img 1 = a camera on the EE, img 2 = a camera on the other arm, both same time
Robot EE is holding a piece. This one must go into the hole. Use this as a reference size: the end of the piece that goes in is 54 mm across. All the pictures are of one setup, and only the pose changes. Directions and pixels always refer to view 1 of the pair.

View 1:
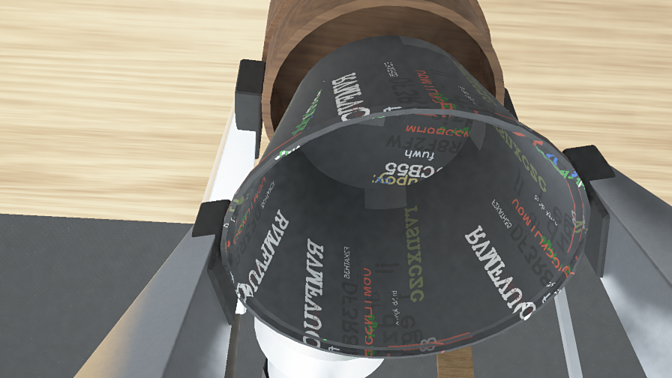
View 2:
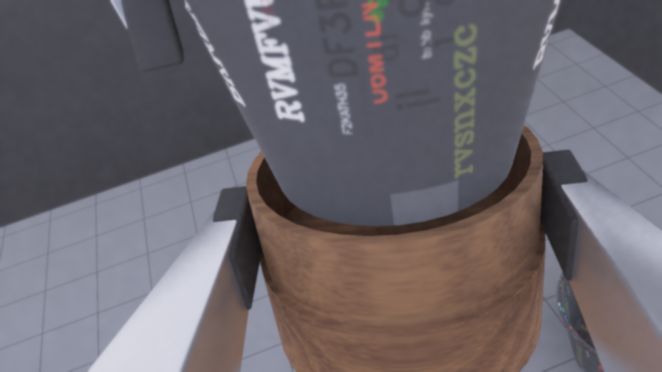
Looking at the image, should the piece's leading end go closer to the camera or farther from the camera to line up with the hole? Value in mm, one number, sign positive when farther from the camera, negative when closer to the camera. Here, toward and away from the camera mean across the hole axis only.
-2.7
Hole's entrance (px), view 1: (382, 112)
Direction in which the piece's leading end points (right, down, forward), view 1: [-0.03, -0.67, 0.74]
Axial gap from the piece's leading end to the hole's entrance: 0.2 mm

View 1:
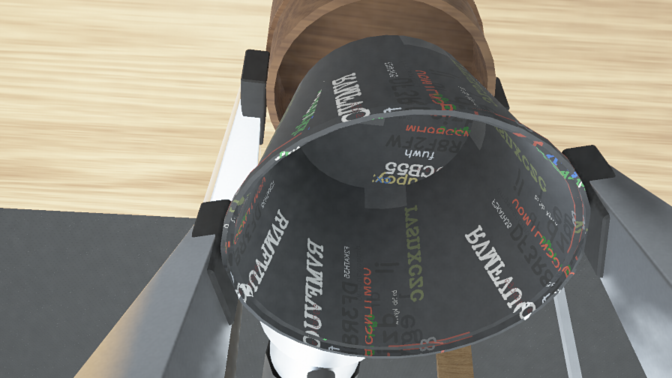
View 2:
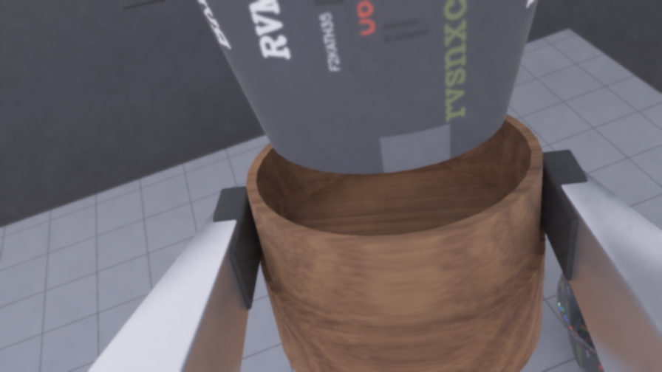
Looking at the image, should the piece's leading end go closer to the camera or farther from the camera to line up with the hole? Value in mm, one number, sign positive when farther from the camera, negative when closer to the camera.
0.0
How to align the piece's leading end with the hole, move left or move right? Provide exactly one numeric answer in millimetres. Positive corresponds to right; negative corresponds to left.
0.0
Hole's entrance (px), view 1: (380, 99)
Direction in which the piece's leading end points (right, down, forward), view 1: [-0.03, -0.68, 0.74]
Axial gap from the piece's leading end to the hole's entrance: 10.8 mm

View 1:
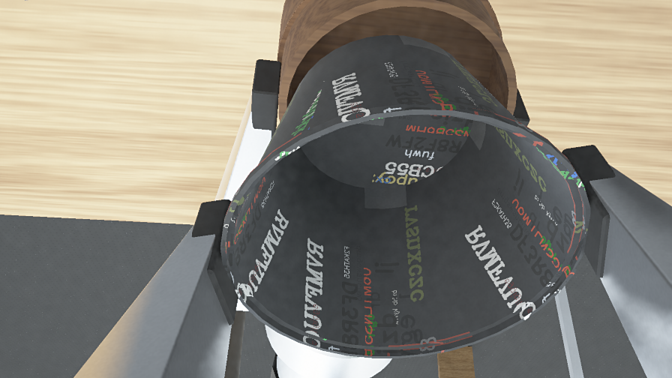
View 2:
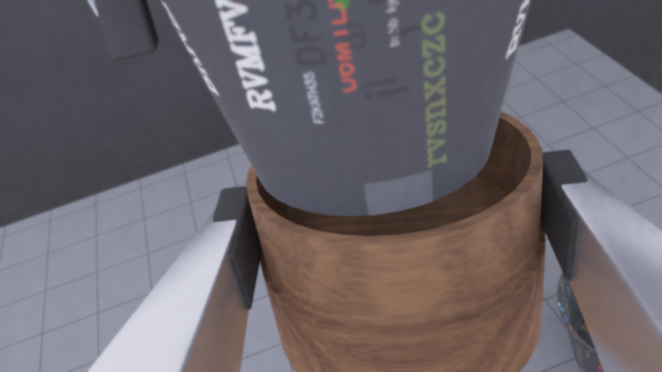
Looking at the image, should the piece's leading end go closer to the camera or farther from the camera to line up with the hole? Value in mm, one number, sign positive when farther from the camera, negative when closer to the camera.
-0.2
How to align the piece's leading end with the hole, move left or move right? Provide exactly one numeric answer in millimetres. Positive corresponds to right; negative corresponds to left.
+4.2
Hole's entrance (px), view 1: (397, 111)
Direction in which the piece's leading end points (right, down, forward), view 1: [-0.03, -0.68, 0.74]
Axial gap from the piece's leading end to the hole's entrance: 2.8 mm

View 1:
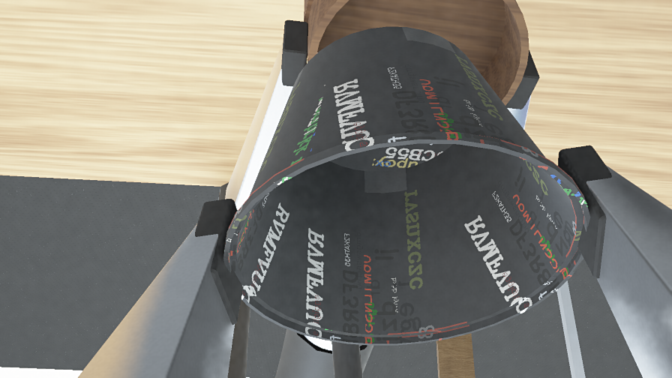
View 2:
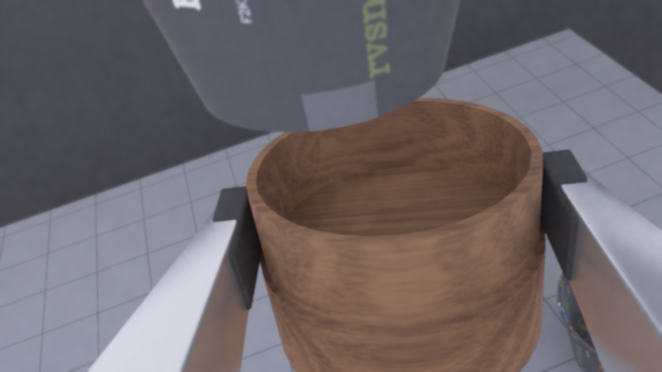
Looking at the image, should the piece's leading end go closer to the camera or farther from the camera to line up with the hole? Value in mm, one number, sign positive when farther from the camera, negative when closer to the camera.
+5.3
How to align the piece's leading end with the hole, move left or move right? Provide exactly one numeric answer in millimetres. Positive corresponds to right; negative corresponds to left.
+11.6
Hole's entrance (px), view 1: (417, 69)
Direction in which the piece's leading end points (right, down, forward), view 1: [-0.04, -0.77, 0.64]
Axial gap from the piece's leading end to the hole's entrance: 22.8 mm
